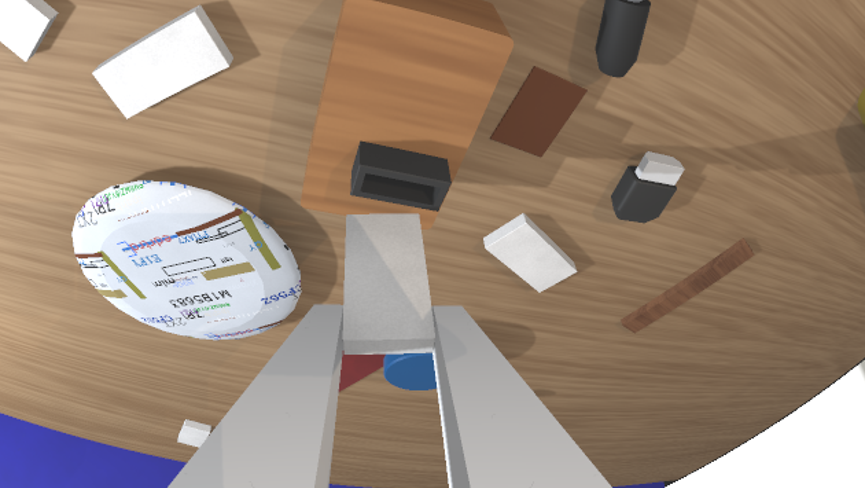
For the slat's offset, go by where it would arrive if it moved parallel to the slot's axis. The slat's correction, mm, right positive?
6.1 mm

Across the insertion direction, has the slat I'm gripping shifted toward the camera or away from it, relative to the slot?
It has shifted away from the camera.

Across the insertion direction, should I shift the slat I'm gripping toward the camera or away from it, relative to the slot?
I should shift it toward the camera.

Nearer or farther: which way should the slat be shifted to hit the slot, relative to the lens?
Nearer

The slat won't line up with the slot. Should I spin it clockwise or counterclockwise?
Spin it 14.0° clockwise.

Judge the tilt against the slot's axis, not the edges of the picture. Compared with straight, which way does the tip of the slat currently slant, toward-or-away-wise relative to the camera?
Away from the camera
